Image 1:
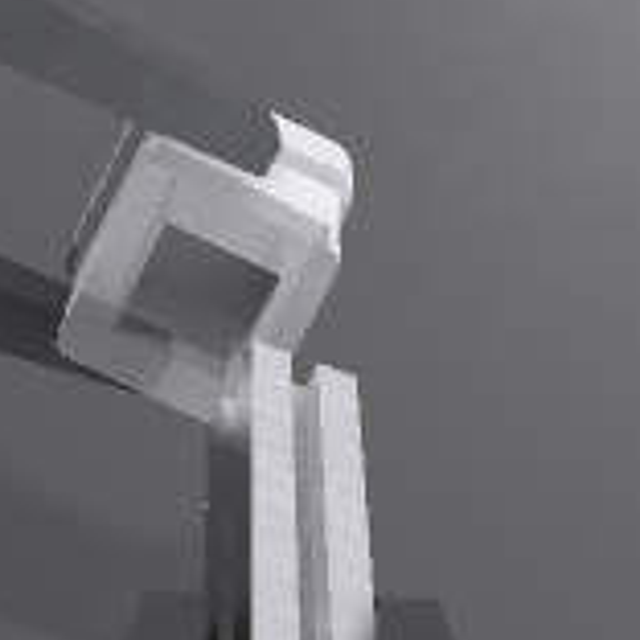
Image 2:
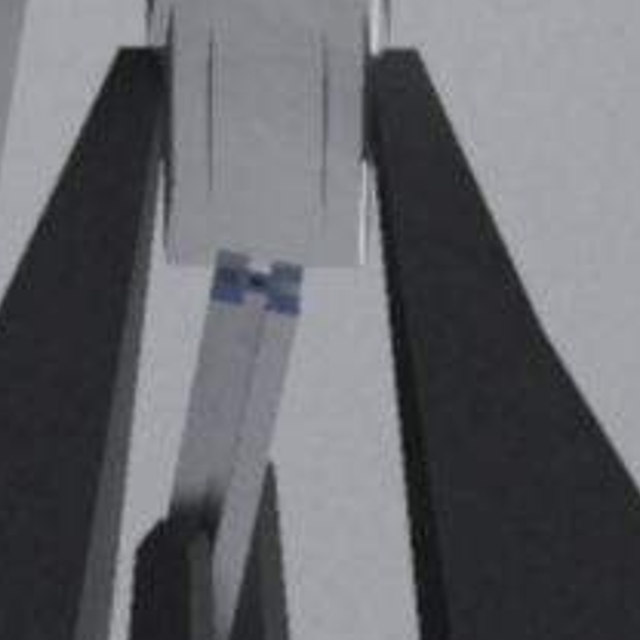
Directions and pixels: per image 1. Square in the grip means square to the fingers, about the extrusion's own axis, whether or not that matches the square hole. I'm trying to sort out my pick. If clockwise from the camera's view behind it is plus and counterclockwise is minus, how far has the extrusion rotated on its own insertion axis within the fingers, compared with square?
22°
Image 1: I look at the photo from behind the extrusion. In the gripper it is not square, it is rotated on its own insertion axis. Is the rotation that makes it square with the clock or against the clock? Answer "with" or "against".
against
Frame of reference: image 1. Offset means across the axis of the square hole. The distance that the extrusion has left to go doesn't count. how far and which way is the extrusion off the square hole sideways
8.5 mm right
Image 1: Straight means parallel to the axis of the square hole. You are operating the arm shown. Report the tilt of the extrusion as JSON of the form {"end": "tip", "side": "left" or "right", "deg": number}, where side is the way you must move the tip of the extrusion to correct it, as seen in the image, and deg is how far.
{"end": "tip", "side": "right", "deg": 3}
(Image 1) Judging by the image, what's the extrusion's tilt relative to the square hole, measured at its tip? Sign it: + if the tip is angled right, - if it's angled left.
-3°
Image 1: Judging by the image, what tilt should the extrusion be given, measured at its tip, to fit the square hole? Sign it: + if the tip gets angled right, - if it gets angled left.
3°
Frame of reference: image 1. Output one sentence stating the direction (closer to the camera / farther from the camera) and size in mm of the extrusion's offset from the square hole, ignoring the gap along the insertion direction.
The extrusion is 4.3 mm farther from the camera.
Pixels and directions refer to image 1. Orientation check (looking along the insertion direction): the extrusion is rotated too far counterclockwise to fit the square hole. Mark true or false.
True
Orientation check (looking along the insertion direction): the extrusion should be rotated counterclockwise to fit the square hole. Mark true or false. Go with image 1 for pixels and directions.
False
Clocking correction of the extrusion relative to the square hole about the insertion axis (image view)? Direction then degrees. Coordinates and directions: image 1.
CW 3 deg
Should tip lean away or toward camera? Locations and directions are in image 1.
away
